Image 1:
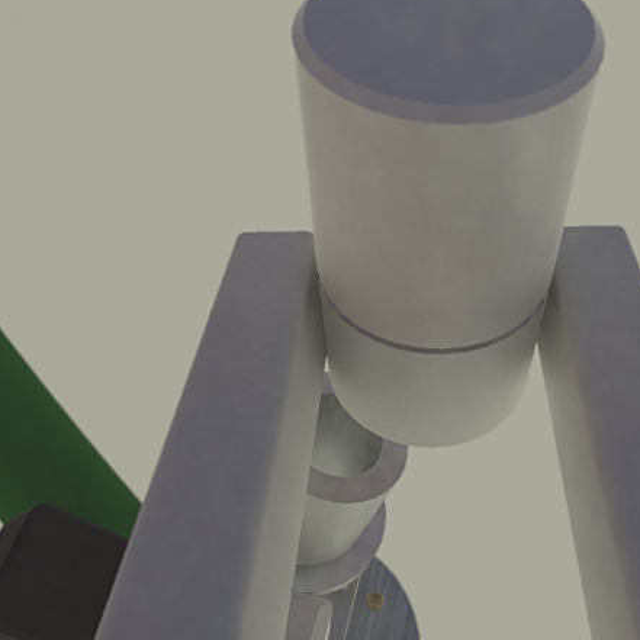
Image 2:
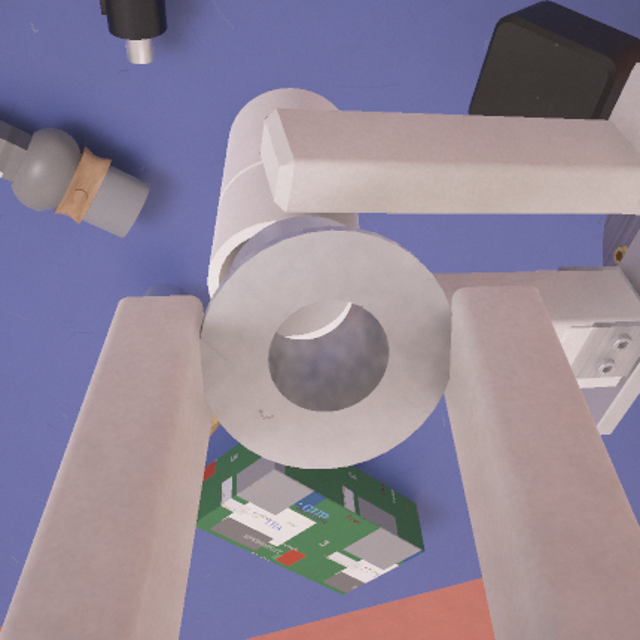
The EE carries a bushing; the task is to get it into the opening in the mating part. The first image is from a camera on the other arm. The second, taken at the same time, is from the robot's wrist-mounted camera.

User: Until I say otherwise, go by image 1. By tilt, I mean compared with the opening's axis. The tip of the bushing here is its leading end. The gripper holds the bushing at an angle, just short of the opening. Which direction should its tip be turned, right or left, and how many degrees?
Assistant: Left, 20 degrees
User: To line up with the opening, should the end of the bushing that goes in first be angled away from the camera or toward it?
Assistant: toward
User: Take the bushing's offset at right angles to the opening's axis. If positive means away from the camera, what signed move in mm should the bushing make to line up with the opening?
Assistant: +0.7 mm
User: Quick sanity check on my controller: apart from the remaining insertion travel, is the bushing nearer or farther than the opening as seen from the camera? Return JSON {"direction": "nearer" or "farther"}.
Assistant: {"direction": "nearer"}
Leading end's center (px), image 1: [337, 433]
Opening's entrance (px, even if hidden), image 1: [428, 358]
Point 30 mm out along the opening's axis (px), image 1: [422, 461]
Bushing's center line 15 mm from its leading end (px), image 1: [310, 481]
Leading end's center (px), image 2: [304, 293]
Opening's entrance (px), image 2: [285, 286]
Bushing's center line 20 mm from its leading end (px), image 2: [324, 345]
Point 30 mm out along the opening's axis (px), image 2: [281, 408]
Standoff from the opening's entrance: 1.86 cm
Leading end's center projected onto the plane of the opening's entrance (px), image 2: [305, 224]
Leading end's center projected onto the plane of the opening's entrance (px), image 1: [330, 365]
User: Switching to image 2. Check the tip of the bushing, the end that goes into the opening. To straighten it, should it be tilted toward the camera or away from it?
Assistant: Toward the camera
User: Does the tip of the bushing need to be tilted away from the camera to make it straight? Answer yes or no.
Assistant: no
